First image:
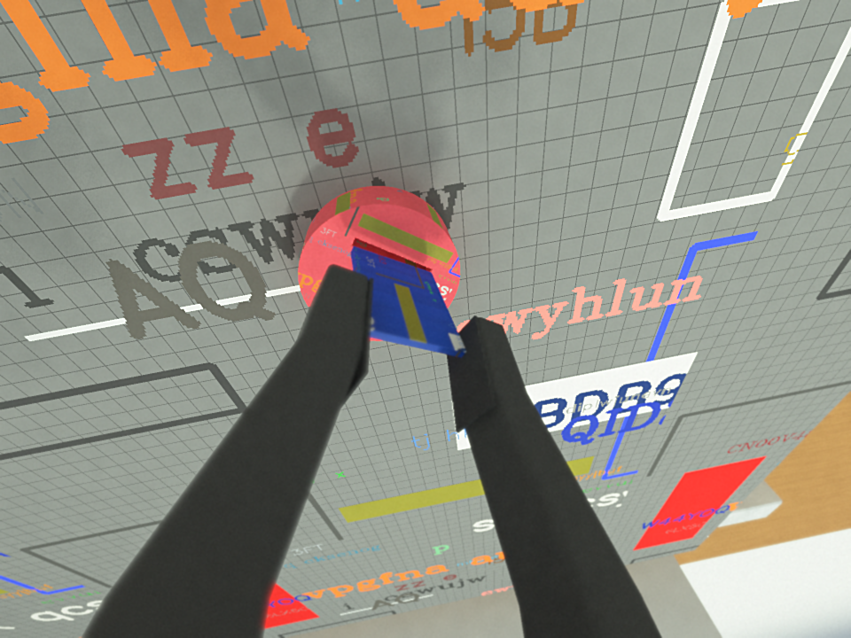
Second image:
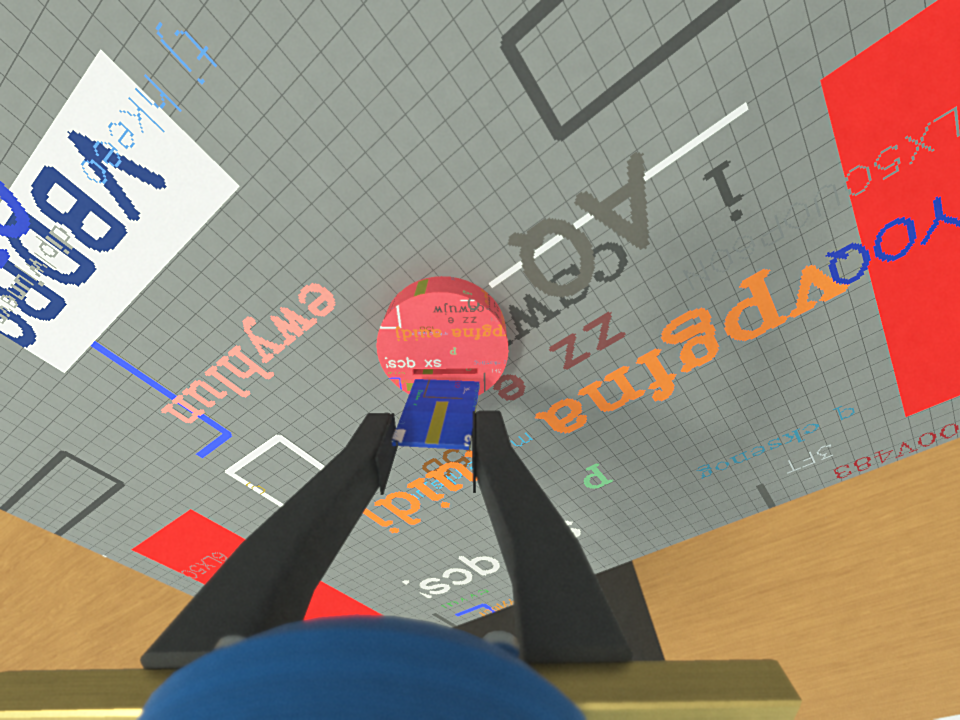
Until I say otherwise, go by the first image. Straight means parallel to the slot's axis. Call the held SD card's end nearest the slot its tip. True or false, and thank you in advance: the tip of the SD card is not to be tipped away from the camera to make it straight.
False
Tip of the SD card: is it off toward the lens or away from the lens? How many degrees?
Toward the lens, 3.0°
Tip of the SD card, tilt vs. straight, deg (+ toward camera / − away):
3.0°
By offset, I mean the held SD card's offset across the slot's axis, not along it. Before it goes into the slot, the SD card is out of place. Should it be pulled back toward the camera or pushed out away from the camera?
Pushed out
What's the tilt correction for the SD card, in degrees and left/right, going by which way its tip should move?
4.9° right
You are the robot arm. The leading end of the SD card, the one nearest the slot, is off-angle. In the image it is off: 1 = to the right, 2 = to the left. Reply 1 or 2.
2
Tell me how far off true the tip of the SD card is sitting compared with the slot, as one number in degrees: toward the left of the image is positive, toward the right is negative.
4.9°
